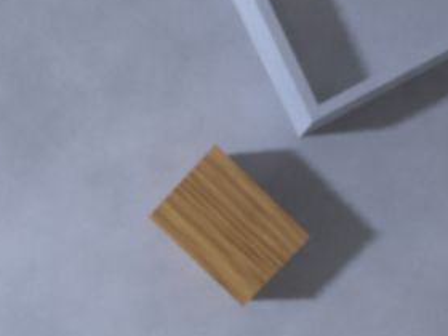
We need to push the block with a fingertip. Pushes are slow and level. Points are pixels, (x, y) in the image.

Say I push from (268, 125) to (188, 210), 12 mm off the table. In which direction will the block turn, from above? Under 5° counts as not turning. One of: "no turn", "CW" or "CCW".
CCW
